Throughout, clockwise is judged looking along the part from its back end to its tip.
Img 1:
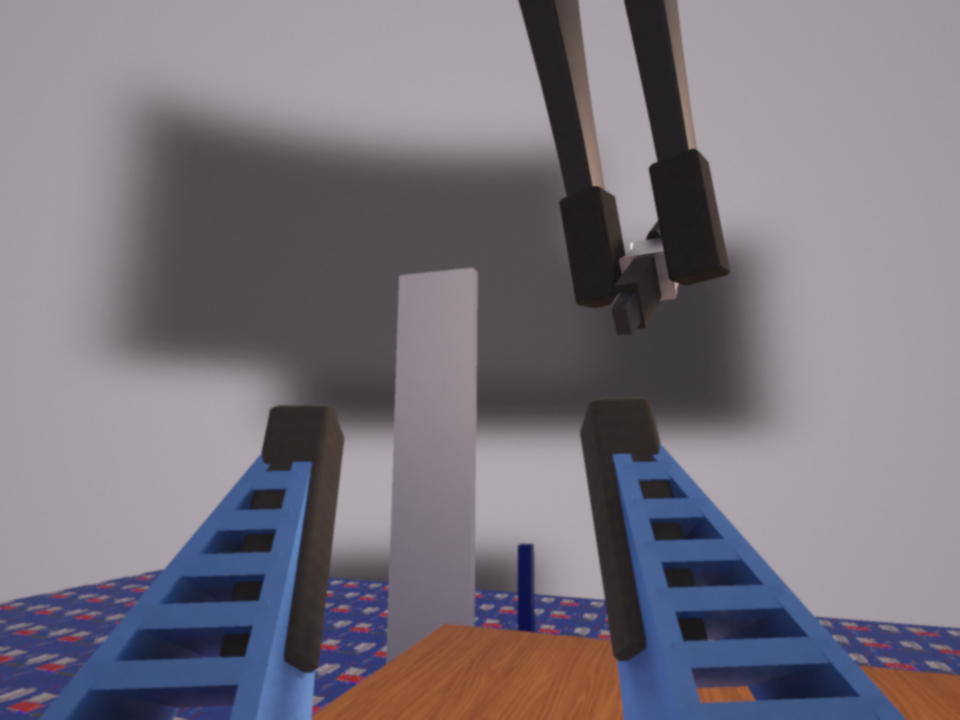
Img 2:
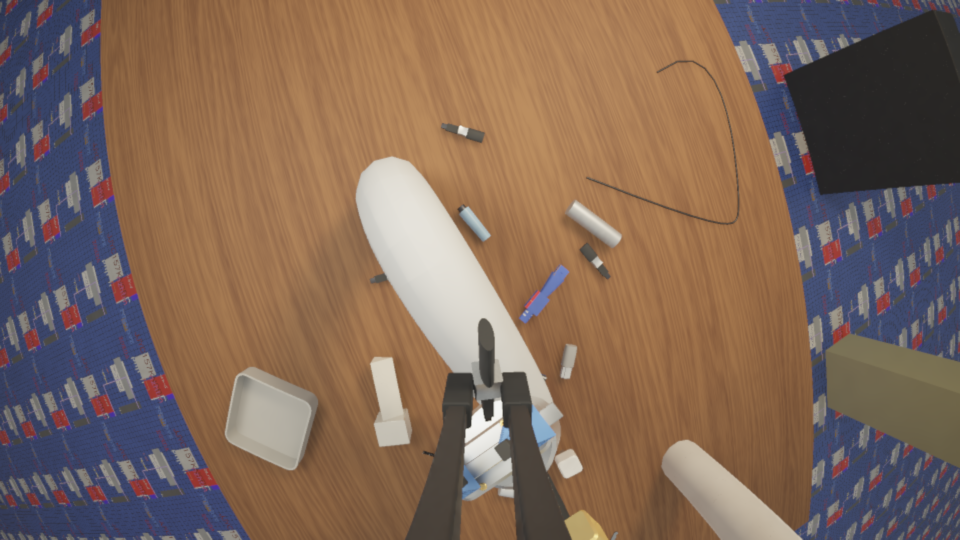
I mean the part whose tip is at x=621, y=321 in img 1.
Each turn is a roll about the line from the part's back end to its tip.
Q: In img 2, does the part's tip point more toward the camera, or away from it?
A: away
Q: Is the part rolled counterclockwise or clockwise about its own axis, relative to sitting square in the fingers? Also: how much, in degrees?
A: counterclockwise, 8°
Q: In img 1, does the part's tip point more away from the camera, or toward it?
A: toward
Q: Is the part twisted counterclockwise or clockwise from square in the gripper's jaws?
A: counterclockwise
